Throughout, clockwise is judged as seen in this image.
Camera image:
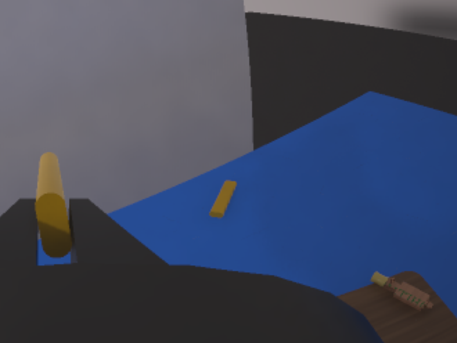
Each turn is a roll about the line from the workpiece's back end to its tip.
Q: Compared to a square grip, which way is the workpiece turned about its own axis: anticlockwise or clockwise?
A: anticlockwise
